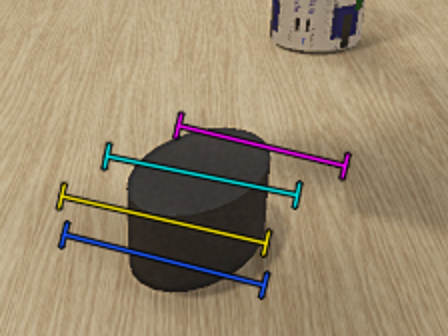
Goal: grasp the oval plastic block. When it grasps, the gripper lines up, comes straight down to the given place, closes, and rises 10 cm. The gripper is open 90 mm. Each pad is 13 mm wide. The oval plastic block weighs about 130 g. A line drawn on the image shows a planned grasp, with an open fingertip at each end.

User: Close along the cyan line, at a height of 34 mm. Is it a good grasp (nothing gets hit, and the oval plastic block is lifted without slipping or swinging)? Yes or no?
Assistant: Yes
